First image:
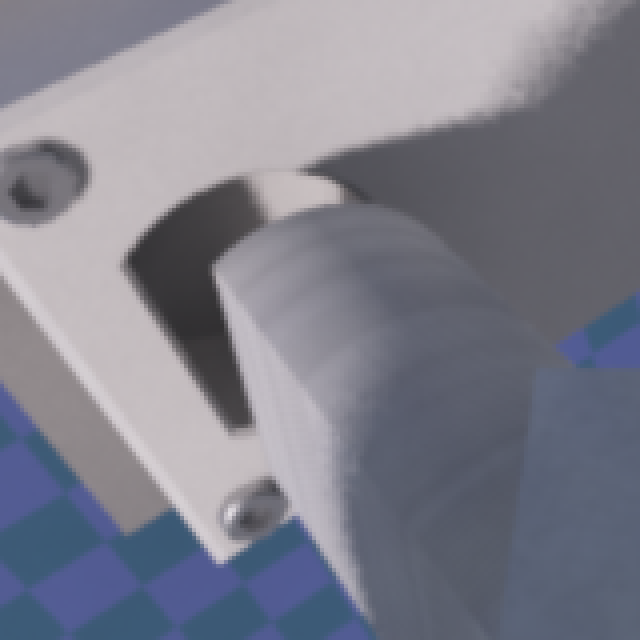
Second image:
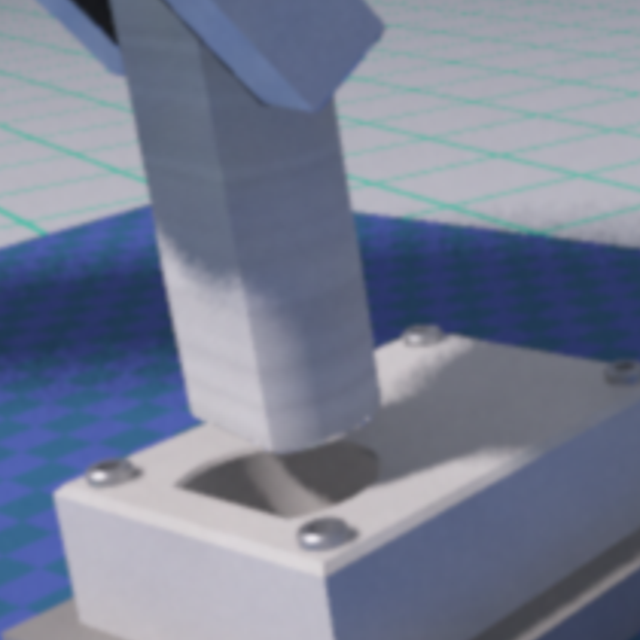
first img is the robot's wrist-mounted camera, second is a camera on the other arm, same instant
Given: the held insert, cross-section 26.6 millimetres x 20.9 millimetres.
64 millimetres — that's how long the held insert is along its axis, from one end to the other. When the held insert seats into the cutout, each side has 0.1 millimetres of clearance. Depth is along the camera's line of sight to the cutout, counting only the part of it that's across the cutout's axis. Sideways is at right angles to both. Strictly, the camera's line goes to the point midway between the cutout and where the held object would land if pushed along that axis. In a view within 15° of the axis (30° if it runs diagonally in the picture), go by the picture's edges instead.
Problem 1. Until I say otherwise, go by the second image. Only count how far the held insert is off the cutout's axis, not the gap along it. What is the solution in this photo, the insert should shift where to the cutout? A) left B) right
A
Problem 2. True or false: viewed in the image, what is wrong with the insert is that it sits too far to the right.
True
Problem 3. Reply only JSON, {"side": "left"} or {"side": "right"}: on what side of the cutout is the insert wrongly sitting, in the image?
{"side": "right"}
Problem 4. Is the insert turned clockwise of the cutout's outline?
Yes.
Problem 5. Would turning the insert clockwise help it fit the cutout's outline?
No.
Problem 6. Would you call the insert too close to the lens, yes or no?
No
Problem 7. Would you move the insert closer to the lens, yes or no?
Yes
